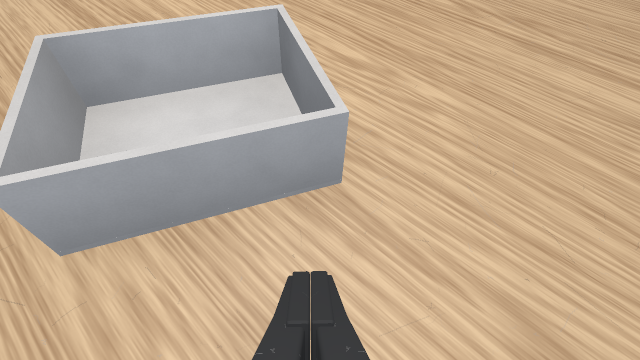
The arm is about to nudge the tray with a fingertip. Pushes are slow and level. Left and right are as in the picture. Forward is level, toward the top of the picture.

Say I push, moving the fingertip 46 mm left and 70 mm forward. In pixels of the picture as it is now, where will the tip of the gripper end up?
[211, 152]

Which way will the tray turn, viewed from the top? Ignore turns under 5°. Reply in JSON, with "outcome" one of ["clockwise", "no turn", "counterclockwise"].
{"outcome": "no turn"}

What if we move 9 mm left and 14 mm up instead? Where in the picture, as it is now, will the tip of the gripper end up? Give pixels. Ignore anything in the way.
[280, 292]
